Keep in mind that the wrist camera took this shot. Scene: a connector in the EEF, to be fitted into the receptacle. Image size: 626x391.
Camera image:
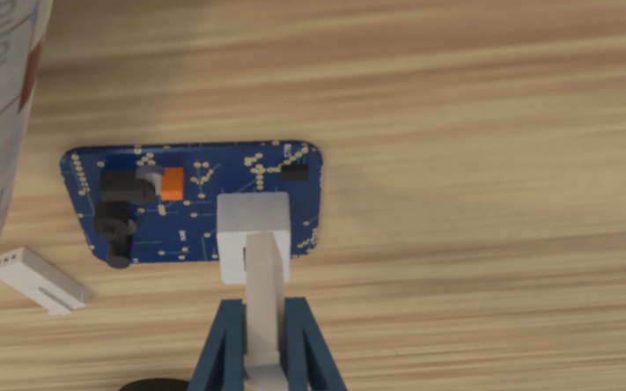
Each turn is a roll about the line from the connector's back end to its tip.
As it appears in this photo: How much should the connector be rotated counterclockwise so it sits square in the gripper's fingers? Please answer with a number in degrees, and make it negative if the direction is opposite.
-10
